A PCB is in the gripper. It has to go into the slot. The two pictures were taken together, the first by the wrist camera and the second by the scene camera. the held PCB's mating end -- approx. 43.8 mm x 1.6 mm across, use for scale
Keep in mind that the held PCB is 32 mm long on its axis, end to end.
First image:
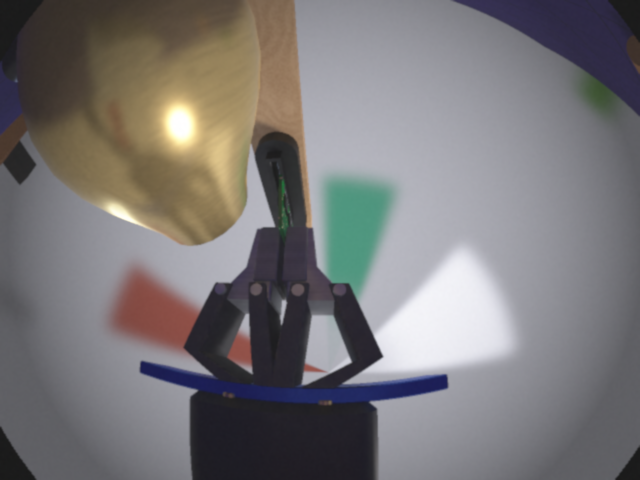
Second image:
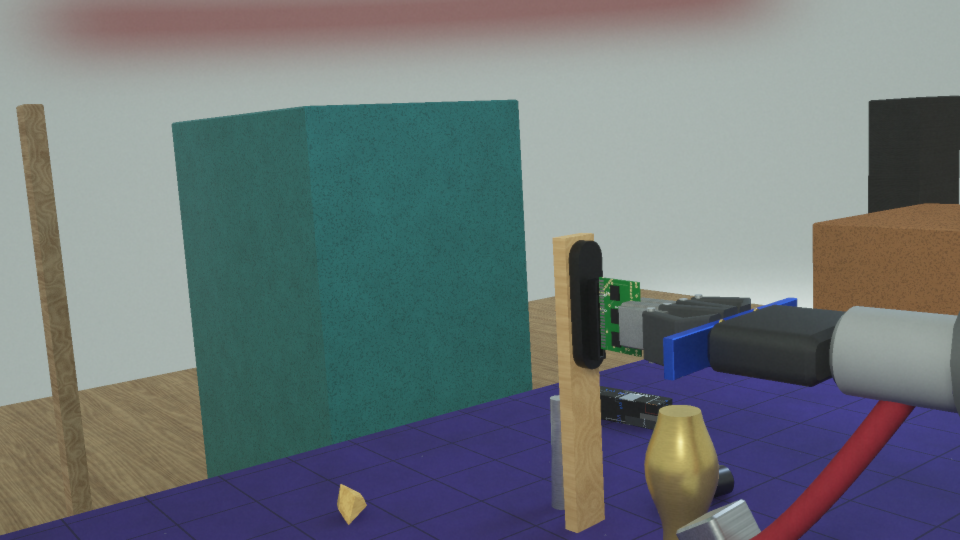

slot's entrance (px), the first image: (280, 194)
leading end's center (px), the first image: (286, 204)
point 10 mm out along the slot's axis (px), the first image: (278, 208)
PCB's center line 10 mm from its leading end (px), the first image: (287, 218)
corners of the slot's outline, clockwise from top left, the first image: (270, 162), (276, 162), (289, 219), (284, 219)
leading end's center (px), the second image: (600, 313)
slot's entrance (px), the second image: (600, 320)
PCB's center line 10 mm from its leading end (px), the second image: (612, 315)
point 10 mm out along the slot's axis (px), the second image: (613, 321)
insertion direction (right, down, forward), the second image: [-0.69, -0.07, 0.72]
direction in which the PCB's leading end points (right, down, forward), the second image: [-0.61, -0.09, 0.79]
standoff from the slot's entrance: 2.6 mm
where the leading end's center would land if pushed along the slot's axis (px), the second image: (597, 312)
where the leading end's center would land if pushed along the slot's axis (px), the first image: (287, 200)
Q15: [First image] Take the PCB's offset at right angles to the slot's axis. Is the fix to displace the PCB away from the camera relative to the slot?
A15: No
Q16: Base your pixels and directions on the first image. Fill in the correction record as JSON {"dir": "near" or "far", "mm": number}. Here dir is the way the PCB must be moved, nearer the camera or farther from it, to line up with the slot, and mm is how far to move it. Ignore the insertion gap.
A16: {"dir": "near", "mm": 4.3}
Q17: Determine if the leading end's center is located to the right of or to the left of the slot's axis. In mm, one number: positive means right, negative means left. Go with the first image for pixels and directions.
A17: 3.9
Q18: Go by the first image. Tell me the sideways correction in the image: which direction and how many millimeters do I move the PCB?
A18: Left, 3.9 mm
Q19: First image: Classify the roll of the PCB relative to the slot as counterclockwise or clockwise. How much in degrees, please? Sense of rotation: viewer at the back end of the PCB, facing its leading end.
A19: 0 deg
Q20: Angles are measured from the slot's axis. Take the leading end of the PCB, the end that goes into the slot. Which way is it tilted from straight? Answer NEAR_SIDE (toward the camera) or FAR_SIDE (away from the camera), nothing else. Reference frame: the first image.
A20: FAR_SIDE
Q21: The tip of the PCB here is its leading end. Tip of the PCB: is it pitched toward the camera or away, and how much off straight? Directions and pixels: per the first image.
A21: Away, 2°
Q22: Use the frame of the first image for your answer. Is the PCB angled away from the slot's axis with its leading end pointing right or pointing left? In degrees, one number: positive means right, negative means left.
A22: -6
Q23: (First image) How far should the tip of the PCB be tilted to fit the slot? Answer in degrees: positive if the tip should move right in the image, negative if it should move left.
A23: +6°
